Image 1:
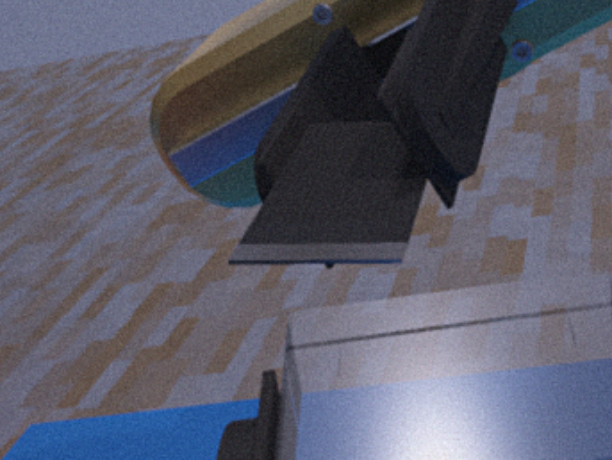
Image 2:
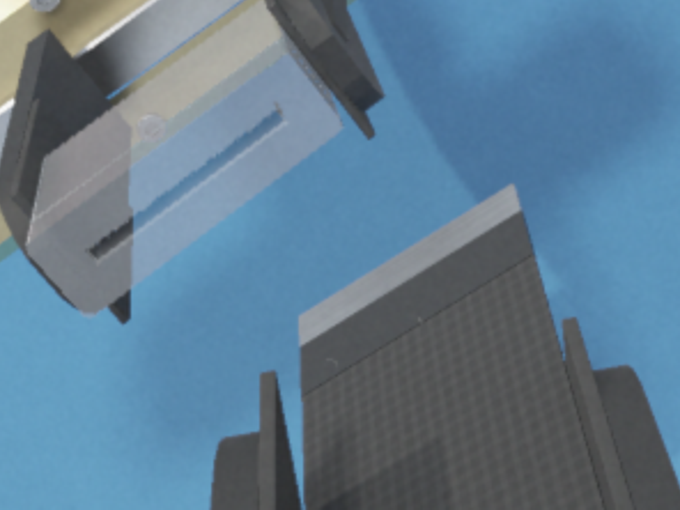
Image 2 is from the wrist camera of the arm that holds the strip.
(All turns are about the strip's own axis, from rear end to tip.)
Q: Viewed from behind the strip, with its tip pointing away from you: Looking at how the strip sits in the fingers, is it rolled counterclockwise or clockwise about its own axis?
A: counterclockwise
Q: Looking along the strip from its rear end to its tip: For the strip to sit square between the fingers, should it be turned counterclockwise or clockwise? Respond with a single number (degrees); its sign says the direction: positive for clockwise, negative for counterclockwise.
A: 27
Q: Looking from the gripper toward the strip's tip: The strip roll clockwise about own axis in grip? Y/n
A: no
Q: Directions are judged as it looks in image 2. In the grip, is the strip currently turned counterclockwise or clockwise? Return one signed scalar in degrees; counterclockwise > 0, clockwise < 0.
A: 27
